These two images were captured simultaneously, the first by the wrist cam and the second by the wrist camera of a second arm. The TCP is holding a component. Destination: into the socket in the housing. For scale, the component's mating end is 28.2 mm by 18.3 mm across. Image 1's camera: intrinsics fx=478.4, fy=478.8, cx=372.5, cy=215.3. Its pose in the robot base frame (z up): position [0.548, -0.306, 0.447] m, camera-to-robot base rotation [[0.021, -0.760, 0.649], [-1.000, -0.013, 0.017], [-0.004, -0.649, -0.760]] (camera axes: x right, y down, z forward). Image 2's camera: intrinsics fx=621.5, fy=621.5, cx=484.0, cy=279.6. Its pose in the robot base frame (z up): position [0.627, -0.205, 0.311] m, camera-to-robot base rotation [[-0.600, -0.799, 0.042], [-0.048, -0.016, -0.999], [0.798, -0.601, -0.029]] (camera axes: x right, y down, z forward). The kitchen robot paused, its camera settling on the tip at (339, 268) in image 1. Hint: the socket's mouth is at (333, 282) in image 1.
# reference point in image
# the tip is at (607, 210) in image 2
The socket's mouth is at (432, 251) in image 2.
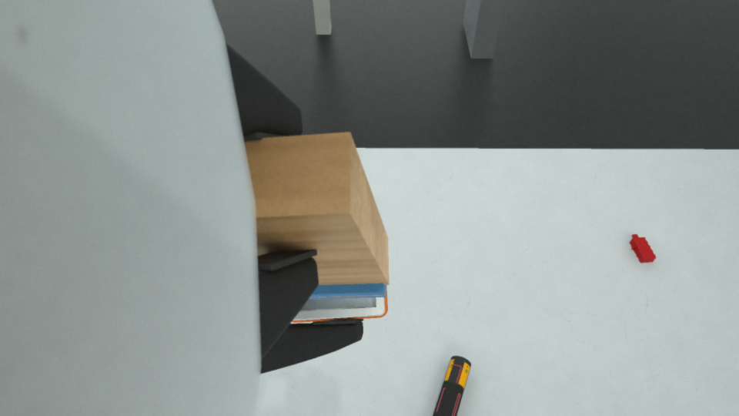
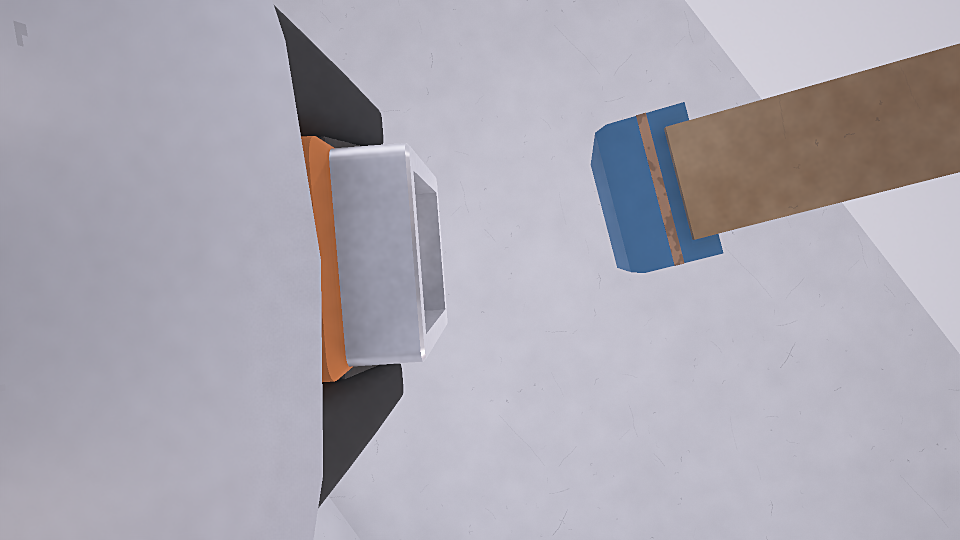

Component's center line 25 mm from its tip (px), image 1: (320, 248)
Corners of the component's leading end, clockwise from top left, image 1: (297, 242), (383, 238), (384, 296), (294, 298)
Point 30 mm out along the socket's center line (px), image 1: (326, 282)
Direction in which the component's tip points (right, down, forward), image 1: [0.12, 0.31, 0.94]
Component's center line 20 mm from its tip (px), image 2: (752, 171)
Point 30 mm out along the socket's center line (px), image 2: (651, 236)
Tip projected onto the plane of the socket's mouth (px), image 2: (432, 223)
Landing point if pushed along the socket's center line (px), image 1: (343, 270)

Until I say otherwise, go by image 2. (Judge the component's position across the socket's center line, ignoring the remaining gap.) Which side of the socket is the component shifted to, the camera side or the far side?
The far side, 3.7 mm.

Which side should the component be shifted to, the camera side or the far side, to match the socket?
The camera side, 3.7 mm.

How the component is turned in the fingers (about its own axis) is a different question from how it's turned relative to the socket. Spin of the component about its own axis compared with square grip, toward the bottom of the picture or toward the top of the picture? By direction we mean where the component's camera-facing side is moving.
Up

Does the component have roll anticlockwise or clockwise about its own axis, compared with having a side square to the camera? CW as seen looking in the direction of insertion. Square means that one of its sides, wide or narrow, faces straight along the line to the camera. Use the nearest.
Clockwise

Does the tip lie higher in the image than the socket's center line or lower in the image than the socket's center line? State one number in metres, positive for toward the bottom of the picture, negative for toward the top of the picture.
-0.0040

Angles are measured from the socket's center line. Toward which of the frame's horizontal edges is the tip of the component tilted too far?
Toward the bottom edge

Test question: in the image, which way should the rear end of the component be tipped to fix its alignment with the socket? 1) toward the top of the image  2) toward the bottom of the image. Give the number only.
2

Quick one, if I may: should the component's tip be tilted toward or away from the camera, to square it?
Toward

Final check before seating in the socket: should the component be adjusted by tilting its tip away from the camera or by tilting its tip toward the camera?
It should be adjusted by tilting its tip 7° toward the camera.

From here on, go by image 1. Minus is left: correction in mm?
-3.4 mm

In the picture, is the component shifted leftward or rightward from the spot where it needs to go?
It's shifted rightward.
